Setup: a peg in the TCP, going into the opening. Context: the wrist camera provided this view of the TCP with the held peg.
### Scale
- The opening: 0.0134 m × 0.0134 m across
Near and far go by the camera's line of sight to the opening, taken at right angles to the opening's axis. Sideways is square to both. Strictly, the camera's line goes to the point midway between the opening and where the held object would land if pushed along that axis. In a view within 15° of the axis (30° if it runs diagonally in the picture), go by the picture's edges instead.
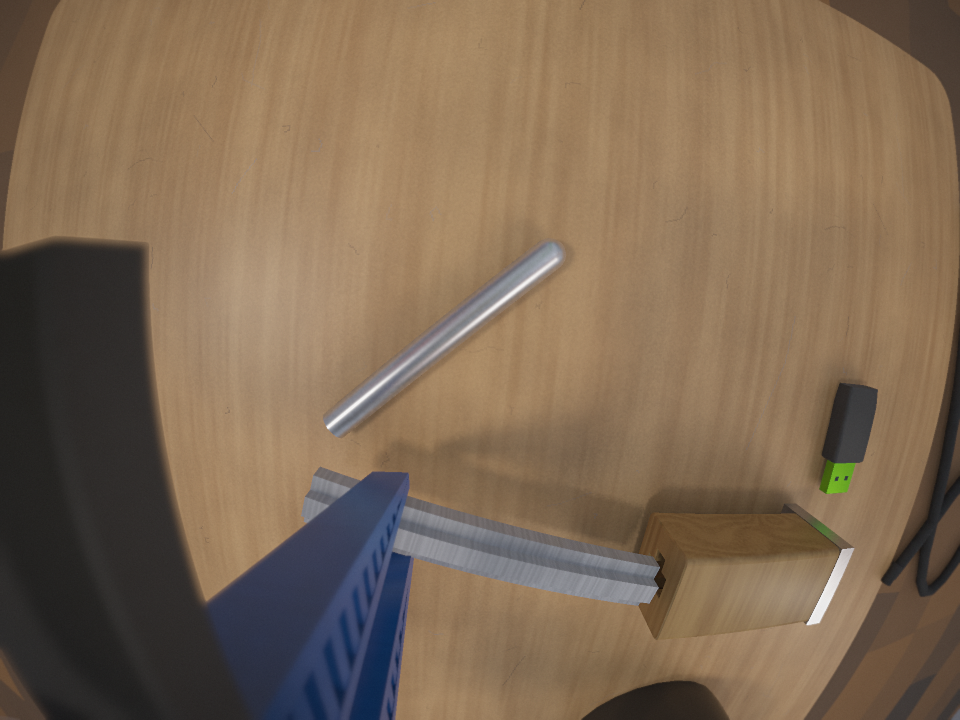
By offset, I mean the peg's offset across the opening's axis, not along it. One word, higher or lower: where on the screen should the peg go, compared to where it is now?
higher

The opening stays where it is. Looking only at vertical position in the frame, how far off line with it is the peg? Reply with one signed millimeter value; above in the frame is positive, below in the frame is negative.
-2 mm

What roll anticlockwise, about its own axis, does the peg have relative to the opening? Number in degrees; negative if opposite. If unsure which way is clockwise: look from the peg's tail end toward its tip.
0.1

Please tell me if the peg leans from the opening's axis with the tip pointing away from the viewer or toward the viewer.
Away

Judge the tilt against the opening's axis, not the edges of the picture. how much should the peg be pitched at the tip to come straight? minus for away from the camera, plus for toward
+7.1°

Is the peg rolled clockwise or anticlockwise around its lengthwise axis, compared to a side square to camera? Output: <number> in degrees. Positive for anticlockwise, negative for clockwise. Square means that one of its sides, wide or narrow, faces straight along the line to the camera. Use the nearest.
-30.8

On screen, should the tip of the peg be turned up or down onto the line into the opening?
up

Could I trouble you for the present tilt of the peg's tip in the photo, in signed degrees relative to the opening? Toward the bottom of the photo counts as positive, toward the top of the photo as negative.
+8.3°

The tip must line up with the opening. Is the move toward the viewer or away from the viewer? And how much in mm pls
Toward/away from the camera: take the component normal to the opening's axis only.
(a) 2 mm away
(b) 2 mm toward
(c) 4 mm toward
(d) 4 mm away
d

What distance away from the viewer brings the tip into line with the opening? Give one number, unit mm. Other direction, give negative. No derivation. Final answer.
4
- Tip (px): [645, 581]
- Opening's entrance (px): [654, 574]
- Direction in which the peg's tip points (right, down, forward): [0.95, 0.31, 0.08]
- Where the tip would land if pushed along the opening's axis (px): [660, 581]
